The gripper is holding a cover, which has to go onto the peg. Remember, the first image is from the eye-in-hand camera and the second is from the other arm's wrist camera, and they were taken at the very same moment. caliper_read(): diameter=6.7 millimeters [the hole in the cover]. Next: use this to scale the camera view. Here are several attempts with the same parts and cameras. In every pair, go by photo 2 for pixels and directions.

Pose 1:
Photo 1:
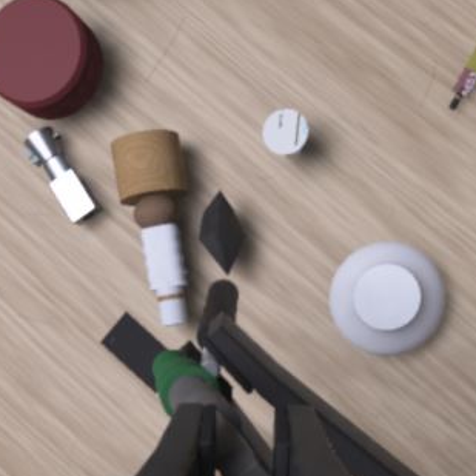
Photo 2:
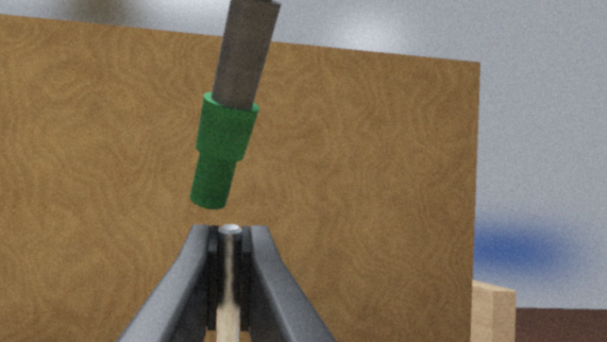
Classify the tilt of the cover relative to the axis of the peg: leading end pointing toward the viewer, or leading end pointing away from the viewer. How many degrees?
9° away
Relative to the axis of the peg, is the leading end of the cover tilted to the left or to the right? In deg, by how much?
12° left
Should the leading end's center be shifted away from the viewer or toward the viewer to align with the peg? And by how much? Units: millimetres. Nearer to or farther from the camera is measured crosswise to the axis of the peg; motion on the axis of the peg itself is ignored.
8.9 mm toward
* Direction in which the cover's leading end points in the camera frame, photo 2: [-0.23, 0.89, 0.38]
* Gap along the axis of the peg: 4.5 mm

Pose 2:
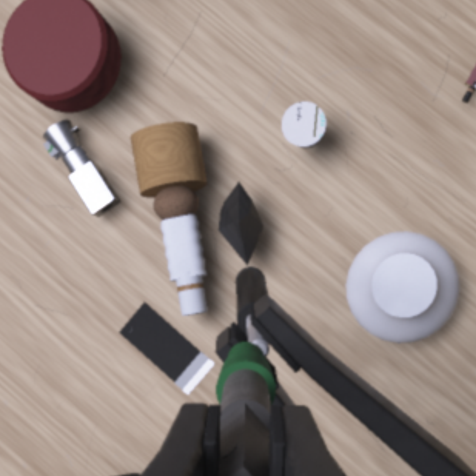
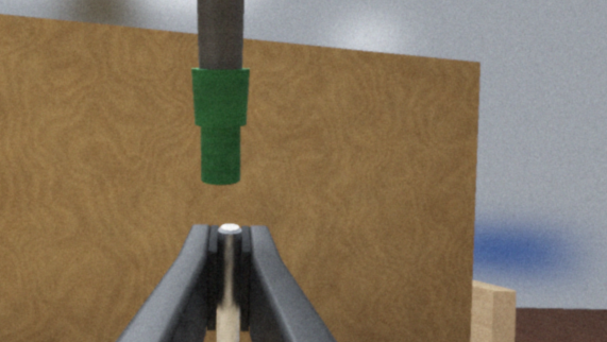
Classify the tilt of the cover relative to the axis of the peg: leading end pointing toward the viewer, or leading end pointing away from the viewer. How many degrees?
1° toward
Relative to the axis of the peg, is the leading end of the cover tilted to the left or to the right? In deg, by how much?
1° right
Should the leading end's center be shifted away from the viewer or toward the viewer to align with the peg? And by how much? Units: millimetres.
2.9 mm toward
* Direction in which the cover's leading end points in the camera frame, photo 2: [0.00, 0.97, 0.23]
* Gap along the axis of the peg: 11.8 mm

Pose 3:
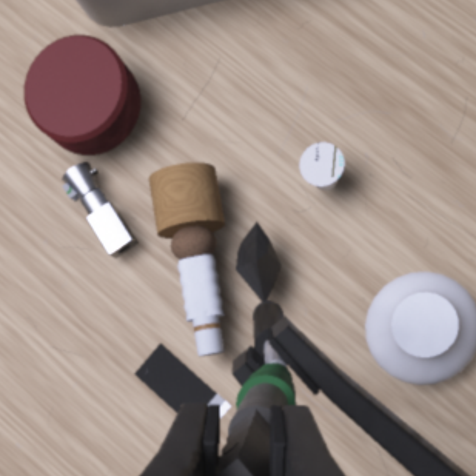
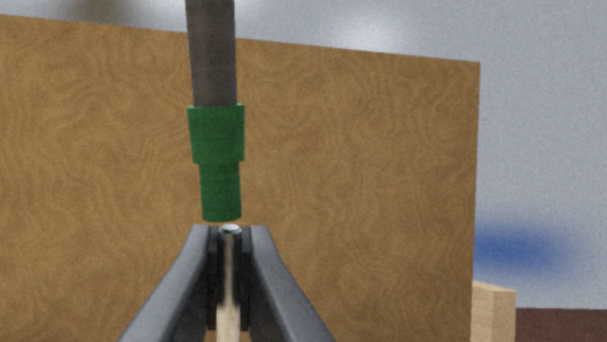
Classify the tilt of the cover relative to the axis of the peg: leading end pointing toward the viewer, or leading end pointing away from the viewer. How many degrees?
4° toward
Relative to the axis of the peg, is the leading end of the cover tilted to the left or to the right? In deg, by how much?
4° right
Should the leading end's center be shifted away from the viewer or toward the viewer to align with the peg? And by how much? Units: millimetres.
1.0 mm away
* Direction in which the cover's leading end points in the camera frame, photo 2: [0.05, 0.98, 0.18]
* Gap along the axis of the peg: 2.8 mm
